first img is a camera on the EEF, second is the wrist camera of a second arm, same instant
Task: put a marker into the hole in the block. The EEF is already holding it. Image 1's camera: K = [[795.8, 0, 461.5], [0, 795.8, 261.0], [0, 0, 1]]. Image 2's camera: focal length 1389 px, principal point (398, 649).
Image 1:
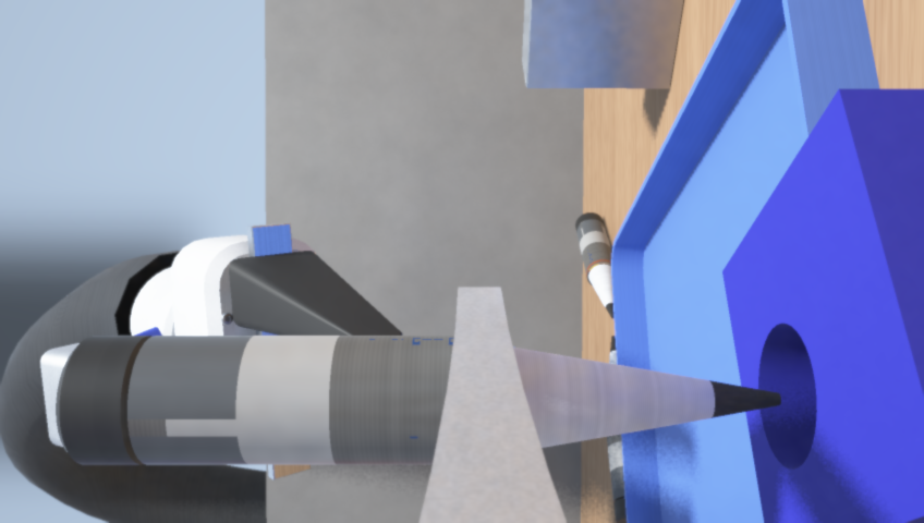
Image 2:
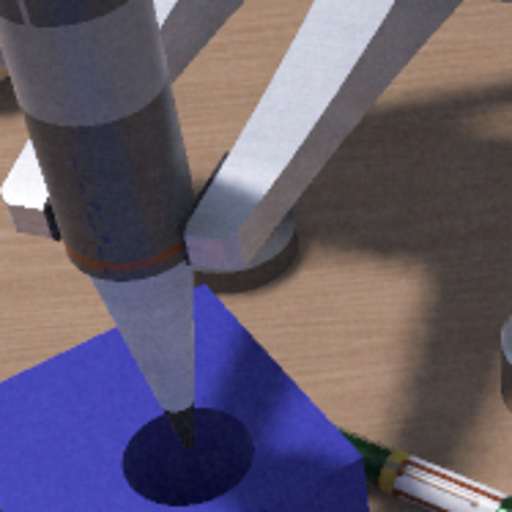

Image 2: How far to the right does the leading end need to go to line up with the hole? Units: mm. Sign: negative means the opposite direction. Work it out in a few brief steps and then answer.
Leading end at (189, 444), hole at (188, 455)
Gap along the axis ≈ 1.4 mm
Pushed straight in, it lands at (190, 450)
Its miss has a component of 3.8 px to the right
Scale that way ≈ 6.15 px/mm
Offset = 3.8 / 6.15 = 0.6 mm
=> -0.6

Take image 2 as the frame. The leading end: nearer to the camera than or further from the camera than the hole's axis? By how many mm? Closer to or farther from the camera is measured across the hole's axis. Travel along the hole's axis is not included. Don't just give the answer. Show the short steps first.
Image 2: leading end at (189, 444), hole at (188, 455)
Image 1: leading end at (778, 399), hole at (785, 395)
Let g be the gap along the axis, d the offset away from image 2's camera, and s the offset to the right in image 2
s ≈ 0.6 mm
In image 2 it looks 1.7 mm out along the axis: 0.69 g + 0.72 d = 1.7
In image 1 it looks 0.9 mm out along the axis: 0.93 g - 0.37 d = 0.9
Solving: g = 1.4 mm, d = 1.0 mm
=> Further, 1.0 mm
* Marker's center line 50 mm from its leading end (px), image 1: (444, 399)
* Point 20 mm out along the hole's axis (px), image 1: (652, 394)
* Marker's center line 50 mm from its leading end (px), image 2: (120, 186)
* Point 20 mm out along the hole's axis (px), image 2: (163, 365)
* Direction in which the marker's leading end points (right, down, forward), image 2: [0.06, 0.57, 0.82]
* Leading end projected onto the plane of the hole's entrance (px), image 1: (787, 399)

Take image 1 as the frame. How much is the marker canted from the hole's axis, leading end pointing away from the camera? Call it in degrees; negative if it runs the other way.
0
